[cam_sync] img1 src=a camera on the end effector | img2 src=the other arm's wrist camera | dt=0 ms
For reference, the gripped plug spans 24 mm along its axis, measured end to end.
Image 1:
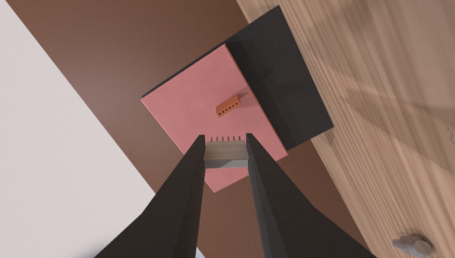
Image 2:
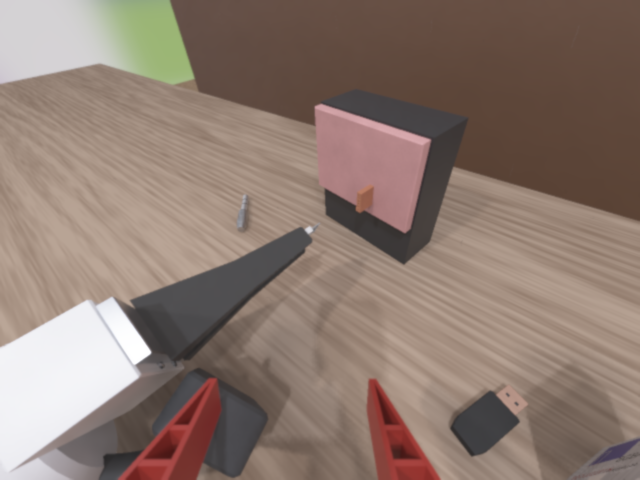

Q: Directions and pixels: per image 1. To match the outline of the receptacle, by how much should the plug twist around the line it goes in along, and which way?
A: Anticlockwise, 30°.
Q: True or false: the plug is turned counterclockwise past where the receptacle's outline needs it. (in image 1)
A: False
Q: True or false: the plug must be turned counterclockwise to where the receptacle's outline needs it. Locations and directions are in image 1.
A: True
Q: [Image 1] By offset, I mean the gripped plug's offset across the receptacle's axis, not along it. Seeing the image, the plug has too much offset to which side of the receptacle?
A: The left
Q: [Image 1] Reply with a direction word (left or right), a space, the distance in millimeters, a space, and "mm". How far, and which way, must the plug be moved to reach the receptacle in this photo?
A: right 2 mm
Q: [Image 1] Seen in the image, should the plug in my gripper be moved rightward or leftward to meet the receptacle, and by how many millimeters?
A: Rightward, 2 mm
